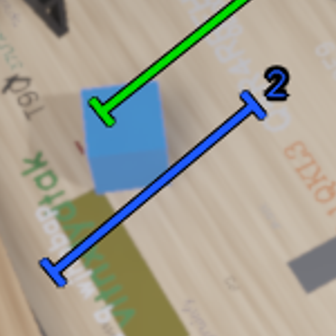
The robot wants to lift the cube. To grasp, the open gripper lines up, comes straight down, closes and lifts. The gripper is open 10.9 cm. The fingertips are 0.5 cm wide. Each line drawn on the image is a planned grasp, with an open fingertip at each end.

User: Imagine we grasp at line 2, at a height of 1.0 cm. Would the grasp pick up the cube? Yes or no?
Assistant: No
